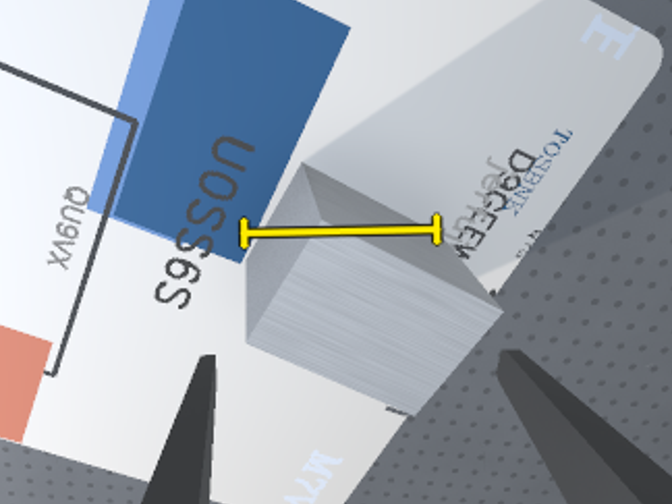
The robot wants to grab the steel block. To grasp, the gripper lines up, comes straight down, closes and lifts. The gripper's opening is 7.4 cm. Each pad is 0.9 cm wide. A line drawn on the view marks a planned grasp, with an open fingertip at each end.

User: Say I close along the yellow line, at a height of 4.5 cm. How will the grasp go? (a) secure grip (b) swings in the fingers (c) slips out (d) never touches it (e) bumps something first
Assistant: c
